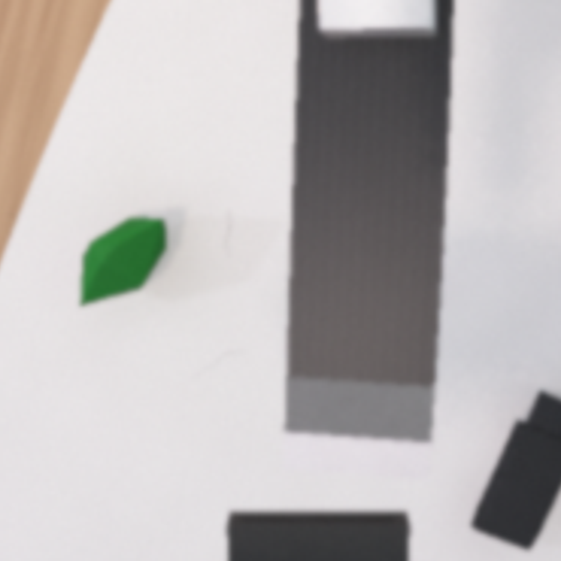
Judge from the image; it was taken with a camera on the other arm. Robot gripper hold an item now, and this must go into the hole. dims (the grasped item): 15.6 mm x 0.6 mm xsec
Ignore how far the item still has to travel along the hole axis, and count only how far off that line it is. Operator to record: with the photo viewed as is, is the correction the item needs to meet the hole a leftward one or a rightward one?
Leftward
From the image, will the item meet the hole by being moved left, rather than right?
Yes
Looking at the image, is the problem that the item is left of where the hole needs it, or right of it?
It's right of it.
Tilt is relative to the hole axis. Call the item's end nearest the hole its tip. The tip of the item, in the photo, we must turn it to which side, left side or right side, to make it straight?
right
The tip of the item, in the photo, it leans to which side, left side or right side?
left
